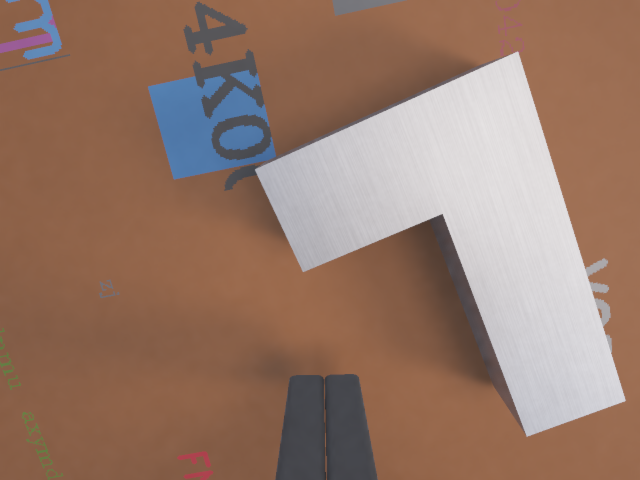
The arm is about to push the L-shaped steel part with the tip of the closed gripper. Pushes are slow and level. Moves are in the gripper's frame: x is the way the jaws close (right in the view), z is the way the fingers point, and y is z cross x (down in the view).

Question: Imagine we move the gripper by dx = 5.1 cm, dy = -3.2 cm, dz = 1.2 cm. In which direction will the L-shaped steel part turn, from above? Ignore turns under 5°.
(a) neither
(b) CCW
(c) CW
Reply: b
